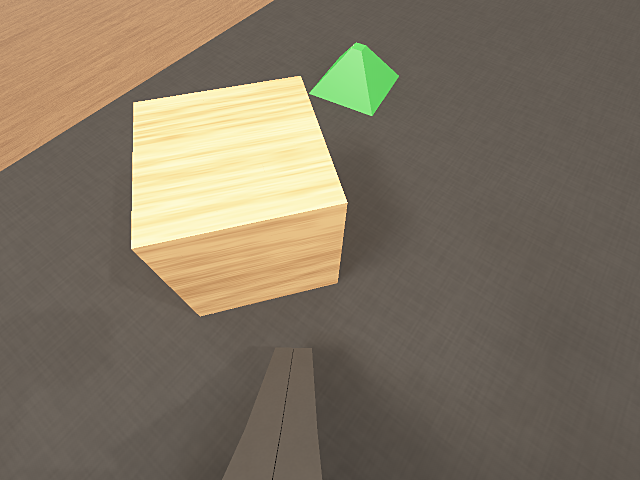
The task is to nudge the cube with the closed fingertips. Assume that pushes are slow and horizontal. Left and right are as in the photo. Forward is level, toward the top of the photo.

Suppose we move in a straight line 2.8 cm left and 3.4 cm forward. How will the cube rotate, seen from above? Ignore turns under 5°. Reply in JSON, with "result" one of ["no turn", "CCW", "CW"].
{"result": "CW"}
